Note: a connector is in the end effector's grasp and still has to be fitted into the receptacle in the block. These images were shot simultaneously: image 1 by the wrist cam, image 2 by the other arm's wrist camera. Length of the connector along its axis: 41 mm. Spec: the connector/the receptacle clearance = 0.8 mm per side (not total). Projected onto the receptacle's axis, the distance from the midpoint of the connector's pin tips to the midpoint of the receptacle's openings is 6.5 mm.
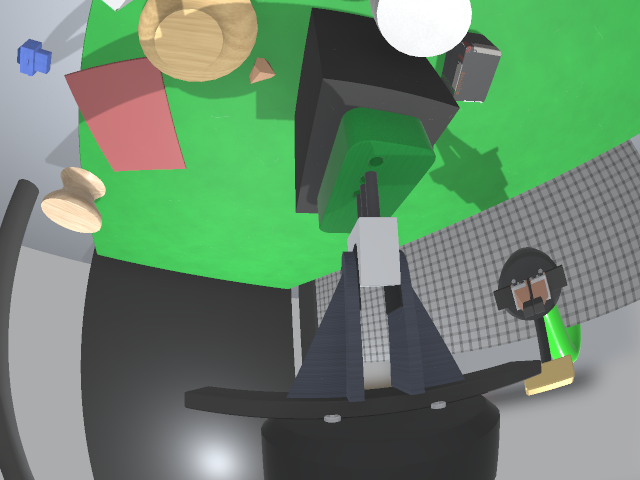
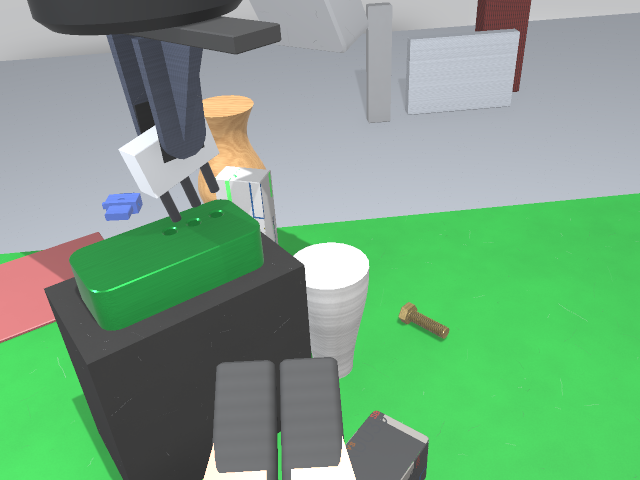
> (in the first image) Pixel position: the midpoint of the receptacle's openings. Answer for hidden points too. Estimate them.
(367, 179)
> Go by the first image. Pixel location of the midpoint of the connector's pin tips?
(365, 185)
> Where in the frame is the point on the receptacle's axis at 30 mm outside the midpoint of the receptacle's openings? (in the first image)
(378, 241)
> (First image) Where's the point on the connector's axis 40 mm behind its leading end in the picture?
(370, 283)
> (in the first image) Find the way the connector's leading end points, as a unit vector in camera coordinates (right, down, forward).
[-0.01, -0.98, 0.19]
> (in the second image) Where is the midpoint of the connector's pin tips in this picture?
(196, 204)
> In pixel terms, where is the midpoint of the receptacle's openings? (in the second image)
(193, 222)
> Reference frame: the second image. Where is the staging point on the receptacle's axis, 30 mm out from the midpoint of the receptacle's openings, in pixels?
(182, 164)
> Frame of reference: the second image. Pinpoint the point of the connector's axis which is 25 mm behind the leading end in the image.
(175, 160)
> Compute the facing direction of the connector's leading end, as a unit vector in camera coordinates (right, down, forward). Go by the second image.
[0.24, 0.74, 0.63]
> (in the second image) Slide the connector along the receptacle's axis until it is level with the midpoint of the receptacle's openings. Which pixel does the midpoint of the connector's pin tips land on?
(198, 216)
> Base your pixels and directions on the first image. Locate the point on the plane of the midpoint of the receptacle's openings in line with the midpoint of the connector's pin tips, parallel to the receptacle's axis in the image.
(363, 173)
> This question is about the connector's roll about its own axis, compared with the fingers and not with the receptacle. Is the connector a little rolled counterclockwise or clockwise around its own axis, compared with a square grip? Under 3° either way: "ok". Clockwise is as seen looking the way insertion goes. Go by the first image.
ok
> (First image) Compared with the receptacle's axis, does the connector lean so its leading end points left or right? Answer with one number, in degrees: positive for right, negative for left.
6
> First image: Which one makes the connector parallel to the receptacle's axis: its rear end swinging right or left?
right
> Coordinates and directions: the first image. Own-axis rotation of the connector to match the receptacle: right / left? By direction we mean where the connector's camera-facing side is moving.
right
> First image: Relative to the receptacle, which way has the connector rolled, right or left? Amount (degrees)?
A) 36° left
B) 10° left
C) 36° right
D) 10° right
B
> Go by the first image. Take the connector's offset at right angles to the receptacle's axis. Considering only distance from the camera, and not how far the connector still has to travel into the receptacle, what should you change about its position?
Move it farther from the camera
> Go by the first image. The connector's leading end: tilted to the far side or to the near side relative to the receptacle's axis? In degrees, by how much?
near side, 12°
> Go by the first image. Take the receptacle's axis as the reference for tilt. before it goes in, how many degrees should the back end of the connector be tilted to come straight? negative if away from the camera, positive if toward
+12°
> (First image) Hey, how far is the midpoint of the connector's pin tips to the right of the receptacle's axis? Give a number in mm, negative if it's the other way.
-1.3
